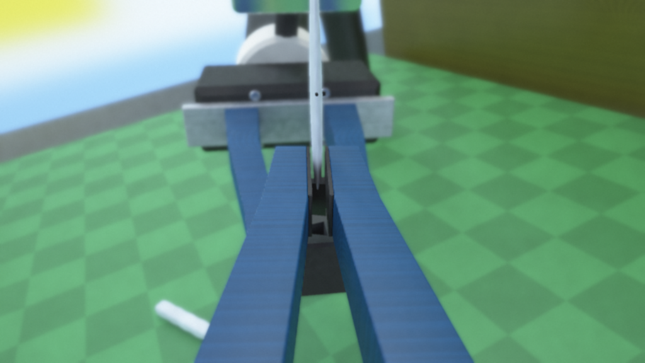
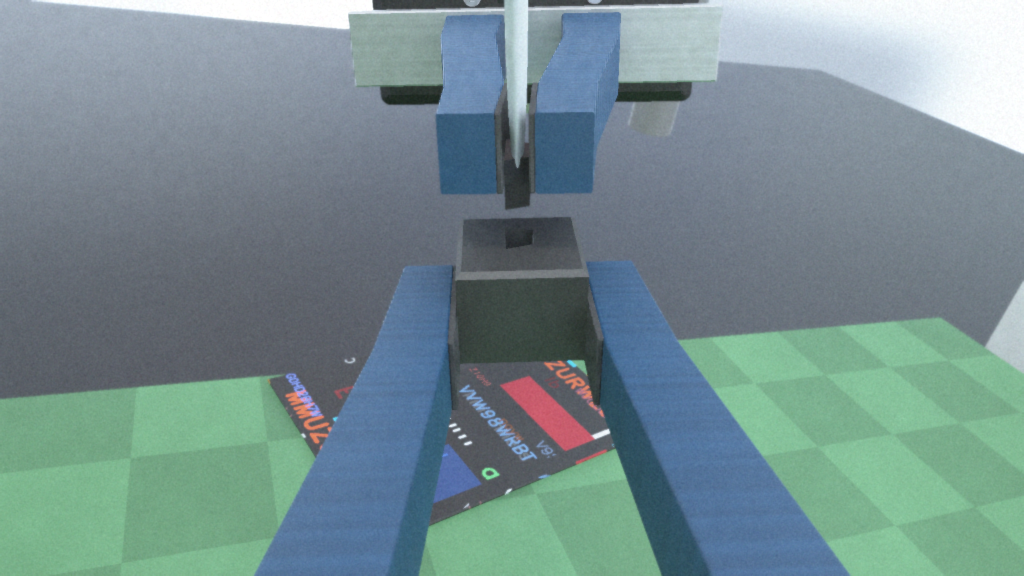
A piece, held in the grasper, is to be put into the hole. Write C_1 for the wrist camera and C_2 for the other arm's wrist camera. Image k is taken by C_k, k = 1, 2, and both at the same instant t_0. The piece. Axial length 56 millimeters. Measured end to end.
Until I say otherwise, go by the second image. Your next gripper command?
Tilt the piece's rear end 8° to the far side, pivoting on its tip. Twist it 5° counterclockwise, as seen from its rear end. Move the piece 0.13 cm to the near side. Then slide it straight in.
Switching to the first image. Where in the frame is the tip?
(318, 211)
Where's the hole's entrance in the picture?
(317, 228)
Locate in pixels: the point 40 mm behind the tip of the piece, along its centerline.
(315, 53)
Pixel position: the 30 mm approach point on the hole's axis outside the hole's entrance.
(315, 122)
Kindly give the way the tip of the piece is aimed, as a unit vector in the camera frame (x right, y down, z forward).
[0.01, 0.95, 0.30]
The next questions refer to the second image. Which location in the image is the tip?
(518, 199)
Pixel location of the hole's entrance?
(519, 237)
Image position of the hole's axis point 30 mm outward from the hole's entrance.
(518, 42)
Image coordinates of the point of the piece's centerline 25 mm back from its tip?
(516, 39)
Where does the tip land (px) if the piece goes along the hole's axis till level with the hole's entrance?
(518, 233)
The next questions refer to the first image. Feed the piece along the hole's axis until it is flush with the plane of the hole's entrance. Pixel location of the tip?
(318, 231)
